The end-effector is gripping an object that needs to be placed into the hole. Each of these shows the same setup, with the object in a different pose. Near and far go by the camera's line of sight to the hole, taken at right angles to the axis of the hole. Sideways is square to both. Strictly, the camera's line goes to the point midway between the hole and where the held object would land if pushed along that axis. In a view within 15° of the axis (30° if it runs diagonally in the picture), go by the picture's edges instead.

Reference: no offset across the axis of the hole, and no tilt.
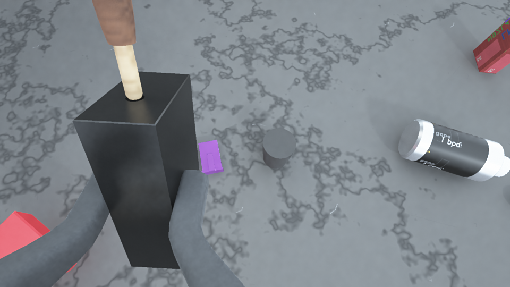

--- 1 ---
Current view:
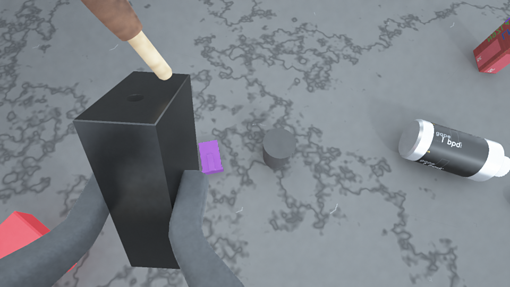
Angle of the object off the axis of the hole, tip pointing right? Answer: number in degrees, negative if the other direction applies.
28

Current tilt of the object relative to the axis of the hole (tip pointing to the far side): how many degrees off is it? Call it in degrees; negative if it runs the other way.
12

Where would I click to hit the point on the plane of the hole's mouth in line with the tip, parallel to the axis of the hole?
(169, 90)

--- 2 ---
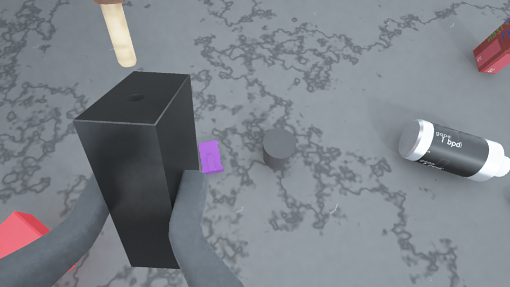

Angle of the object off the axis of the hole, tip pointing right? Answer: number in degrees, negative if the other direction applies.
3

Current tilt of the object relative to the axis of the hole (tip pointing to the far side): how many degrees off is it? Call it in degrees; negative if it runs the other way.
4

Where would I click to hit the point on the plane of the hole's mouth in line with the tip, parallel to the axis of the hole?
(136, 97)

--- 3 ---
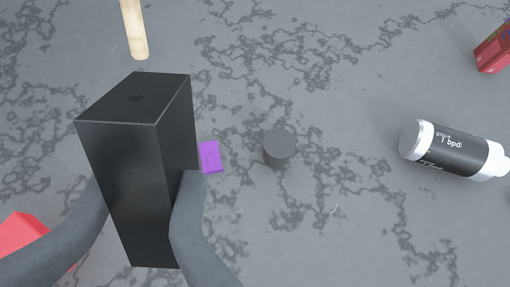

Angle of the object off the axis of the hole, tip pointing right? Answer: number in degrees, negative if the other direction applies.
0

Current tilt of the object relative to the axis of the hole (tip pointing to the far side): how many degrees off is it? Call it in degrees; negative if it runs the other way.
0

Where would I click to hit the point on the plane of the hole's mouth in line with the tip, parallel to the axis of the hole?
(148, 94)

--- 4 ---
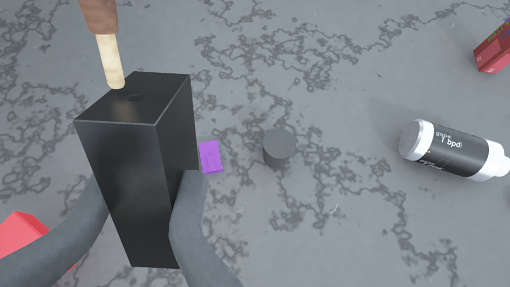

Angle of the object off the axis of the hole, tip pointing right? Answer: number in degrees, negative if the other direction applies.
-2

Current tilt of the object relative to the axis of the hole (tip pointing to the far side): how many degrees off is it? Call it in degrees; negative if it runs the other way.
1

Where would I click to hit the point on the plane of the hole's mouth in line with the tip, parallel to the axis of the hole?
(119, 93)

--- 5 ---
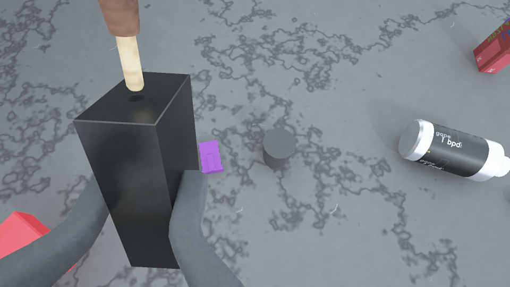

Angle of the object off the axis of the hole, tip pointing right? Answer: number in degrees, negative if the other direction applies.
-1

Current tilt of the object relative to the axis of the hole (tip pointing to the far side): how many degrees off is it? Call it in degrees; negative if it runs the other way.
7

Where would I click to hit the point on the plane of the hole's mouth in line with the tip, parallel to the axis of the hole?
(138, 99)

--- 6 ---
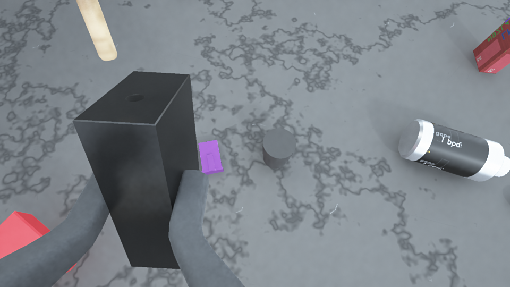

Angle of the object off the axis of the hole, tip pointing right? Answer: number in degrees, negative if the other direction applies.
6

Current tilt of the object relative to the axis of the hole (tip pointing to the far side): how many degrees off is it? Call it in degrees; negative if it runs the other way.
1

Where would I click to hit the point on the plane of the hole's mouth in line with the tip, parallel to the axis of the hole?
(119, 94)

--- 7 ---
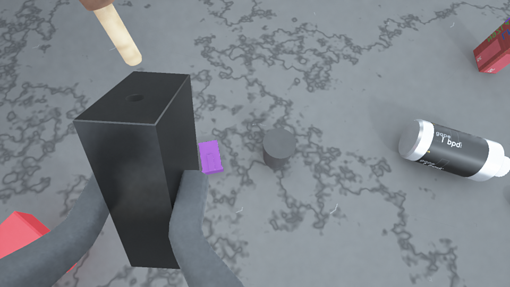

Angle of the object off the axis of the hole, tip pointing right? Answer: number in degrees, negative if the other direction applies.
18

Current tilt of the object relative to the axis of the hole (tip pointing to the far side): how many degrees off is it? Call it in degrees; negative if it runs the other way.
8

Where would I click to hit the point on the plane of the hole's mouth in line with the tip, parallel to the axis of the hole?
(142, 95)
